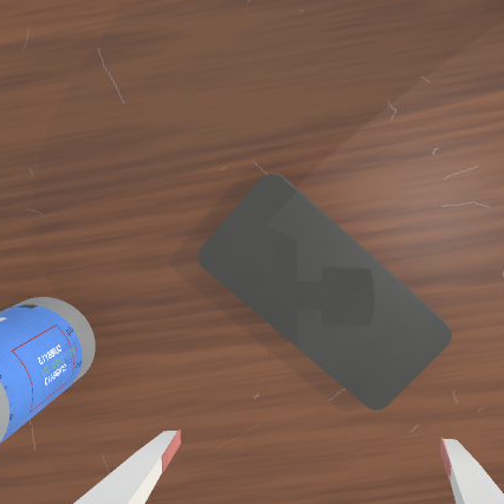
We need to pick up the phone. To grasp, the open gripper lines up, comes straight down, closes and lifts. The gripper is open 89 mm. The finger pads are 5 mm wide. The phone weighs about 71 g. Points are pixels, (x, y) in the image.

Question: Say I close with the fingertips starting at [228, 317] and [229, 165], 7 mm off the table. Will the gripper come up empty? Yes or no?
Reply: Yes
